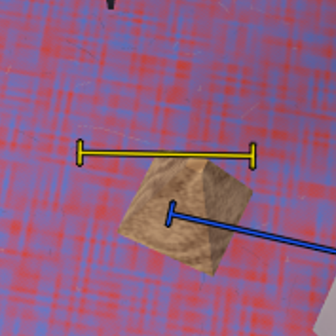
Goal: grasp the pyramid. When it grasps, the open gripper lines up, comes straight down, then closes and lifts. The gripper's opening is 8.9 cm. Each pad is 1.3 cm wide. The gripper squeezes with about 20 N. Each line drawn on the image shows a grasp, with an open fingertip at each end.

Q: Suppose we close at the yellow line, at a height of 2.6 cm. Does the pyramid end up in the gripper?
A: No
